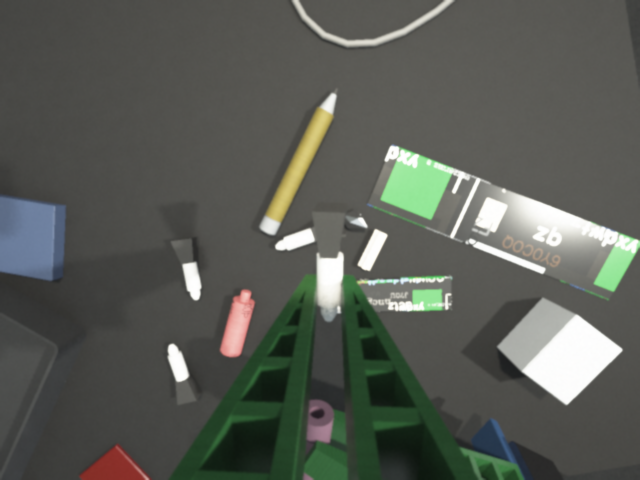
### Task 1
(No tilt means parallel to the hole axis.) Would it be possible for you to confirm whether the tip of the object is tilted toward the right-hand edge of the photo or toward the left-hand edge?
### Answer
It is tilted toward the right-hand edge.
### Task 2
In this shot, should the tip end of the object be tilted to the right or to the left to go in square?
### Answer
It should be tilted to the left.
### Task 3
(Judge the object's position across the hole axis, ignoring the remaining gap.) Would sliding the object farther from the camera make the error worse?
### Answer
No
